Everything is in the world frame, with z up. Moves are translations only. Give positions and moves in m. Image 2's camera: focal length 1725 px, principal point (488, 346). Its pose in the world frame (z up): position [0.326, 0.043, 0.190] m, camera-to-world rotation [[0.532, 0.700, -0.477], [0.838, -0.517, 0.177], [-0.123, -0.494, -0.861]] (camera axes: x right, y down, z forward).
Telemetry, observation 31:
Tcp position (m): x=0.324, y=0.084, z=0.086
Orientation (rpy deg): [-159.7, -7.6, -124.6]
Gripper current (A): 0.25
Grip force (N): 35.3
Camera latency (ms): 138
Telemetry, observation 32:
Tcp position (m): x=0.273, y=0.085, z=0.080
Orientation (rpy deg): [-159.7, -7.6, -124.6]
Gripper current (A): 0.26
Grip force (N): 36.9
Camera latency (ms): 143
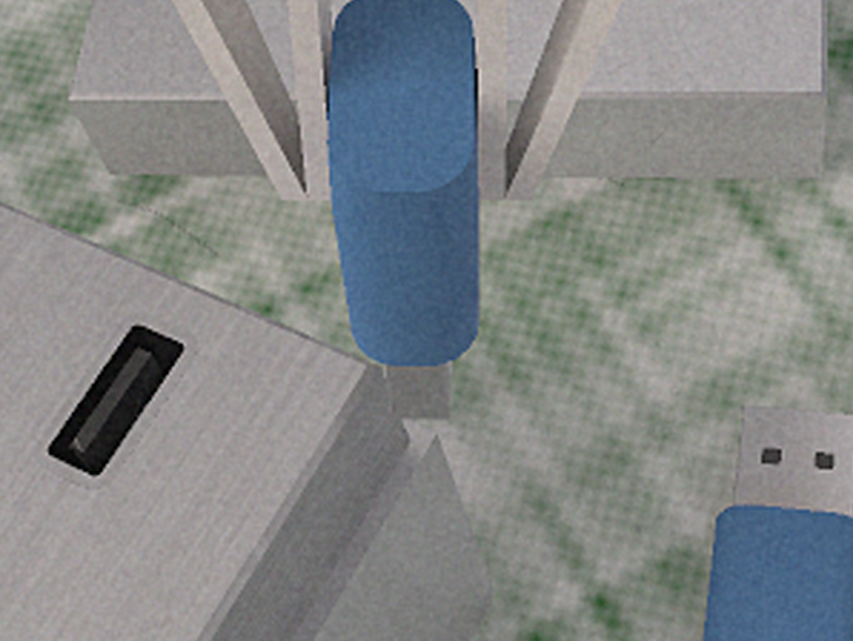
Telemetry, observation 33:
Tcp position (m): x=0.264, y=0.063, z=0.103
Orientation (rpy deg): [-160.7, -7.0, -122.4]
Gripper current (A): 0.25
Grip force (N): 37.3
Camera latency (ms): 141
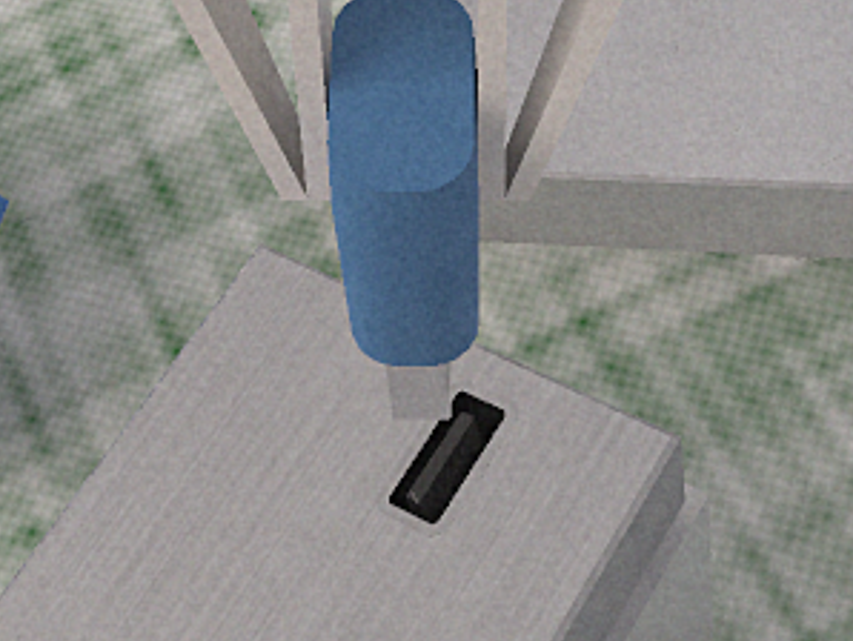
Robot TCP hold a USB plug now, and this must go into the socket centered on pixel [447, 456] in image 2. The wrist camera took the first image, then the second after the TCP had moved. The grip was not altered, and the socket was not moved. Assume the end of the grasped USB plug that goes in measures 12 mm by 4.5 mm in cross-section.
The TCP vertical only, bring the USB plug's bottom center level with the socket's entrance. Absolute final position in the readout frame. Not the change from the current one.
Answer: x=0.264, y=0.063, z=0.078
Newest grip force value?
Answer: 37.3 N
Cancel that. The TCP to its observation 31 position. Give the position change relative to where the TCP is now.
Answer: x=0.060, y=0.021, z=-0.017
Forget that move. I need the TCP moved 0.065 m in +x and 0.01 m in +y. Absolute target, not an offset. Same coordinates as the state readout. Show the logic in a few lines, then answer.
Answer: Now at x=0.264, y=0.063, z=0.103
Move by x=0.065, y=0.010, z=0.000
x: 0.264 + 0.065 = 0.329
y: 0.063 + 0.010 = 0.073
z: 0.103 + 0.000 = 0.103
Answer: x=0.329, y=0.073, z=0.103
